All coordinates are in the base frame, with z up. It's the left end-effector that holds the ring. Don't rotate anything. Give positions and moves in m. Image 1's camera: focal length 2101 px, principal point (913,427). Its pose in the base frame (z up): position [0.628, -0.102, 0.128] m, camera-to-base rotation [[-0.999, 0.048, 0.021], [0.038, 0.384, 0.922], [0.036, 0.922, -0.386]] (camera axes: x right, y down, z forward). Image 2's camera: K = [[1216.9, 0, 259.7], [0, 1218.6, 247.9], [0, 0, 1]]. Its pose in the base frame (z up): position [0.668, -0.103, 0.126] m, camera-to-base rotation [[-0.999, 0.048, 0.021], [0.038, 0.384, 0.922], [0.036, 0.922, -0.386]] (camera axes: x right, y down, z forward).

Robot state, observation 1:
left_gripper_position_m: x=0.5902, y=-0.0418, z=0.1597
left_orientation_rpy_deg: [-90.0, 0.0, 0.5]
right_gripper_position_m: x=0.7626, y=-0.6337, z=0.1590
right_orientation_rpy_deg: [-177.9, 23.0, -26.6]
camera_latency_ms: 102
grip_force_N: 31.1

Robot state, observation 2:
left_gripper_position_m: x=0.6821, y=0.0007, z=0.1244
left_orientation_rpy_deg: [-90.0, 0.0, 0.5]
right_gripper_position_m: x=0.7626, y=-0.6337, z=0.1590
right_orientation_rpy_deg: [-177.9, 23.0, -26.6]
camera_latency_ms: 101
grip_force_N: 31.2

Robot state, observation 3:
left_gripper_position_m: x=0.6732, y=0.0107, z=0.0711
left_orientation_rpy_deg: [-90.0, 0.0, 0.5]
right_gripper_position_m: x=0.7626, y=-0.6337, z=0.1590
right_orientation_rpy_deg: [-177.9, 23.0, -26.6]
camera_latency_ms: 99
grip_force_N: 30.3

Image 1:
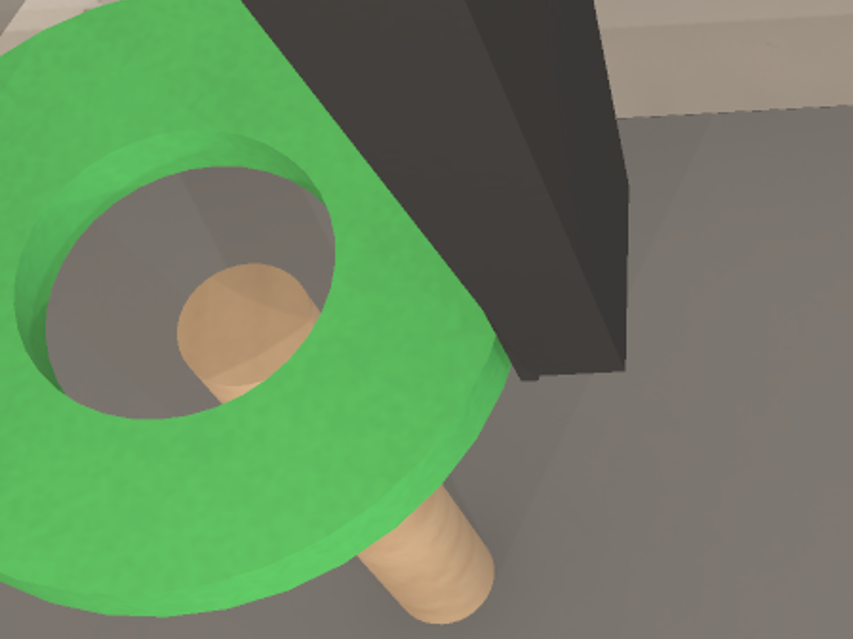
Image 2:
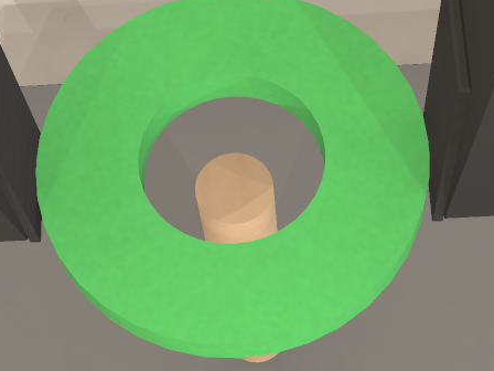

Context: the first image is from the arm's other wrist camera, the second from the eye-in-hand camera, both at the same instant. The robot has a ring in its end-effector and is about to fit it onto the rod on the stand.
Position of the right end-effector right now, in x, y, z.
x=0.7626, y=-0.6337, z=0.1590

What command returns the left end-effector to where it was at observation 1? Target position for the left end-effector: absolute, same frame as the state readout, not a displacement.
x=0.5902, y=-0.0418, z=0.1597

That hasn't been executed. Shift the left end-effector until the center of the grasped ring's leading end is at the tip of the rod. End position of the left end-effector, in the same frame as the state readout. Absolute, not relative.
x=0.6736, y=0.0191, z=0.0685
